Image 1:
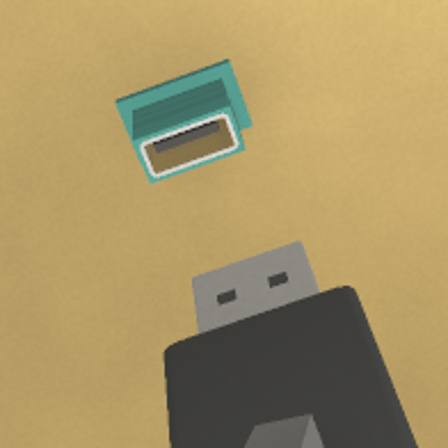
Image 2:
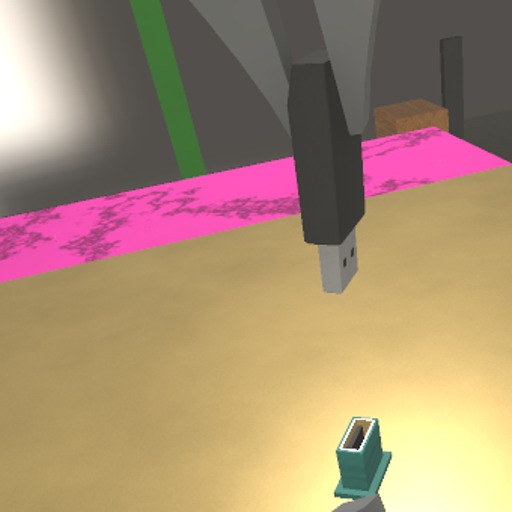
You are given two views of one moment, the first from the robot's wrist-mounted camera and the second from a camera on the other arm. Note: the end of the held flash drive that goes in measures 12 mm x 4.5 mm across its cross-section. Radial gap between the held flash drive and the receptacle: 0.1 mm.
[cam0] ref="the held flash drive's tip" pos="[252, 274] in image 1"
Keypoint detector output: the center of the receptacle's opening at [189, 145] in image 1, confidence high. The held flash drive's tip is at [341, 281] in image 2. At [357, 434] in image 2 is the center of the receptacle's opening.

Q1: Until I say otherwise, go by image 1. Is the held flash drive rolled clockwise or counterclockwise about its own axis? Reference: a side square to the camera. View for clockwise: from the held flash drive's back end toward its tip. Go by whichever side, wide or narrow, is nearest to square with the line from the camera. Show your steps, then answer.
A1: Across its tip, its midline runs from [197, 293] to [306, 255]
Square to the camera, that would run from [195, 287] to [308, 261]
So it's rolled about 7° counterclockwise
Answer: counterclockwise
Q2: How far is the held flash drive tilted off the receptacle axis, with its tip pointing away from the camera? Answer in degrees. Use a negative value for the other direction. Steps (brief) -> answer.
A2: Tip at [252, 274]
20 mm back along its center line: [281, 402]
If it were straight, that would be at [278, 390]
The difference has a component of 13.3 px farther from the camera
At about 9.79 px/mm, that's 13.3 / 9.79 = 1.4 mm
Its back end leans asin(1.4 / 20) = 4° that way, so its tip points closer to the camera
Answer: -4
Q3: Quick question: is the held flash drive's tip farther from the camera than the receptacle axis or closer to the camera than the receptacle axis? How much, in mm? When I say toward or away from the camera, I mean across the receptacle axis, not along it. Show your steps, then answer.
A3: Image 1: tip at [252, 274], receptacle at [189, 145]
Image 2: tip at [341, 281], receptacle at [357, 434]
Let g be the gap along the axis, d the offset away from image 1's camera, and s the offset to the right in image 1
s ≈ 4.5 mm
In image 1 it looks 14.2 mm out along the axis: 0.37 g + 0.93 d - 0.04 s = 14.2
In image 2 it looks 34.5 mm out along the axis: 0.79 g - 0.33 d + 0.51 s = 34.5
Solving: g = 40.5 mm, d = -0.6 mm
Answer: closer, 0.6 mm
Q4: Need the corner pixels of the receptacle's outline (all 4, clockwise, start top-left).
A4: [143, 145], [224, 116], [235, 145], [155, 174]
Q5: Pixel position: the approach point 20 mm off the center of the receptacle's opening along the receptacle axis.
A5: [198, 205]
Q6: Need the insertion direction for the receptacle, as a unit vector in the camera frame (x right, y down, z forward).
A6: [-0.06, -0.36, 0.93]
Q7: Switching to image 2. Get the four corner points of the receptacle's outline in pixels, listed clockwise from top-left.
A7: [355, 419], [372, 420], [359, 450], [341, 448]
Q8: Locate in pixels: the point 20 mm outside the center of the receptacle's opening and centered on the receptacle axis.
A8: [346, 369]
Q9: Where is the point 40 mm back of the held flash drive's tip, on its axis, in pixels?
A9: [322, 75]
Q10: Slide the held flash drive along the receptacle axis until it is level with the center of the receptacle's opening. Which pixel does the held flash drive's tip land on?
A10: [363, 423]
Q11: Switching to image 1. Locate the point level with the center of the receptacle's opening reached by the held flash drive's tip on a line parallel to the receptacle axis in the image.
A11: [220, 135]
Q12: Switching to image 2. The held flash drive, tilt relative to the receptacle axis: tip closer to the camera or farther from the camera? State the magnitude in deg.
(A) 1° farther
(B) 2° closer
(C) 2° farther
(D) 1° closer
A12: C
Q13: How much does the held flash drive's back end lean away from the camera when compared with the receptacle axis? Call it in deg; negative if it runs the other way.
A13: -2
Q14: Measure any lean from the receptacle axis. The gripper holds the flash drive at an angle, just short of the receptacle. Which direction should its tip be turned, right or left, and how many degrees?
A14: Right, 3 degrees
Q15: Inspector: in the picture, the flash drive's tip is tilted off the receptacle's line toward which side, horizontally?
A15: Left
